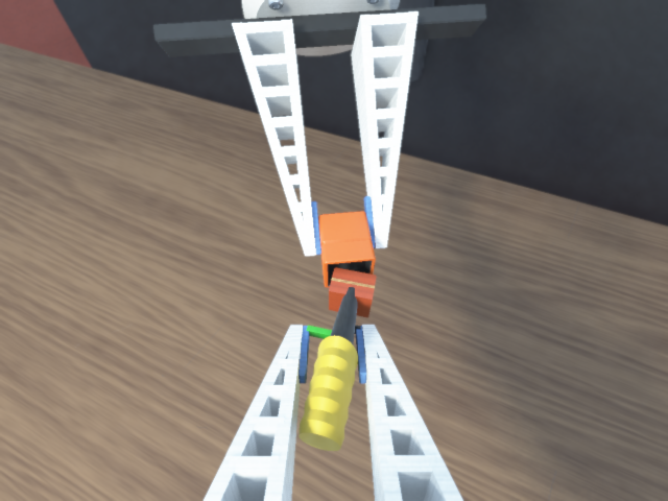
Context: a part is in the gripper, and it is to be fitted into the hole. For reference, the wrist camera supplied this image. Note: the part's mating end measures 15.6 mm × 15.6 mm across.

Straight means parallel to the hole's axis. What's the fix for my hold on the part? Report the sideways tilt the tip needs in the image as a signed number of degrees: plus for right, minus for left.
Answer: -18°
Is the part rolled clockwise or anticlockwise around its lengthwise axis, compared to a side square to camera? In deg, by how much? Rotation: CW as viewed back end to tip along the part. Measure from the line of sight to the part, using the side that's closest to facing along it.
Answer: 3° anticlockwise
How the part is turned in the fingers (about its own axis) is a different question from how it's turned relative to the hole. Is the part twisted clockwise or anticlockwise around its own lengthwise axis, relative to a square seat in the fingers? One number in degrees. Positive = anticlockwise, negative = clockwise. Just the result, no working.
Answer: 0
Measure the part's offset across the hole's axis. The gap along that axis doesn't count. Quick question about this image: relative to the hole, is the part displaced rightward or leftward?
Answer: It's displaced rightward.
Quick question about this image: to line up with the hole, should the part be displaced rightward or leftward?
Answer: It should be displaced leftward.
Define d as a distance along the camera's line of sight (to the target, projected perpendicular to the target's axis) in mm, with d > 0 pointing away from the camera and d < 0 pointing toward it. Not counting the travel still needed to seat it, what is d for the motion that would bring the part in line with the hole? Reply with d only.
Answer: -2.0
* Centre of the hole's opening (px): (349, 274)
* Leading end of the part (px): (354, 281)
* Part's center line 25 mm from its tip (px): (341, 343)
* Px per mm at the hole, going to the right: 2.6
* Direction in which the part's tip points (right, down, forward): [0.22, -0.80, 0.56]
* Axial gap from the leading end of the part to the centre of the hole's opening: 2.5 mm
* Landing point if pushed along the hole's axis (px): (353, 275)
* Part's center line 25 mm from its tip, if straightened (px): (364, 344)
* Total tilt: 19°
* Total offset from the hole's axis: 2.6 mm
